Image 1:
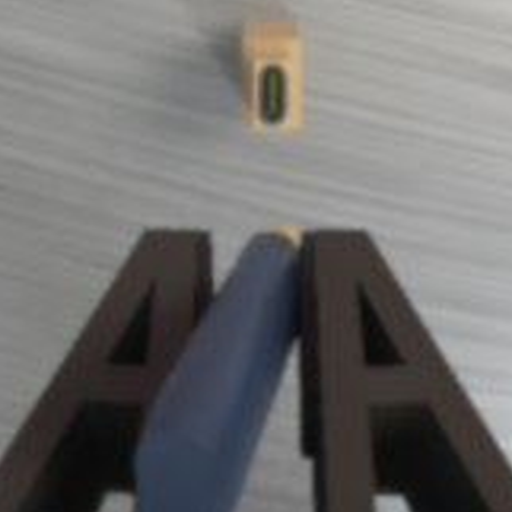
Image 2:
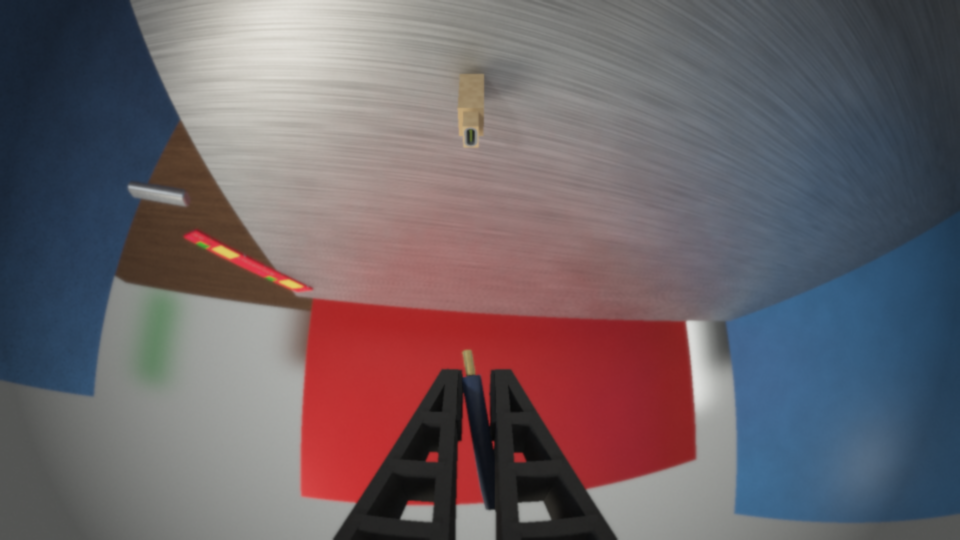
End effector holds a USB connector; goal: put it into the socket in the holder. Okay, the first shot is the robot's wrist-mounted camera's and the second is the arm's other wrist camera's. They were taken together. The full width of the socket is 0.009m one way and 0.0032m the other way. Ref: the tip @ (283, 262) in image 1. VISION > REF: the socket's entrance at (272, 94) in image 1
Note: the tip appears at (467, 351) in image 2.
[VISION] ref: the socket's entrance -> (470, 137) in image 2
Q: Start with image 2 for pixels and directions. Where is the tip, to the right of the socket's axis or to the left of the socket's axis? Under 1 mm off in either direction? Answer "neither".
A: neither

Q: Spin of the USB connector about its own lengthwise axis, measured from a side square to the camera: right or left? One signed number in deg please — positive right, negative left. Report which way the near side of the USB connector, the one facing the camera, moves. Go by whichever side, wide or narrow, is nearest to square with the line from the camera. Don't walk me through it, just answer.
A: 0

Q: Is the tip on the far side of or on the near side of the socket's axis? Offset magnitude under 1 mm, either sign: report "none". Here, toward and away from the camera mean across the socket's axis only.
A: none

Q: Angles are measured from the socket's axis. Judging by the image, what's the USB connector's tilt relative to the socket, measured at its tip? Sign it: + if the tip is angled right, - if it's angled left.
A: -10°

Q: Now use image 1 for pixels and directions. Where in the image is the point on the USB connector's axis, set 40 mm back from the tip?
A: (188, 471)

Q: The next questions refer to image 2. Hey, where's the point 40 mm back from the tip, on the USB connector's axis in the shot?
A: (491, 492)

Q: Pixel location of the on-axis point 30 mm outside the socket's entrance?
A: (469, 204)

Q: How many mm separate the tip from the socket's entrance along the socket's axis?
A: 77 mm

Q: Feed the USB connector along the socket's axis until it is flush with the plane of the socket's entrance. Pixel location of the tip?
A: (470, 136)

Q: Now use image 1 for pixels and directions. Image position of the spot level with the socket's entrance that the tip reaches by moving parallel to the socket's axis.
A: (272, 96)

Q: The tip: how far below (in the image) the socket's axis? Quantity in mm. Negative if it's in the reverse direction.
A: 0
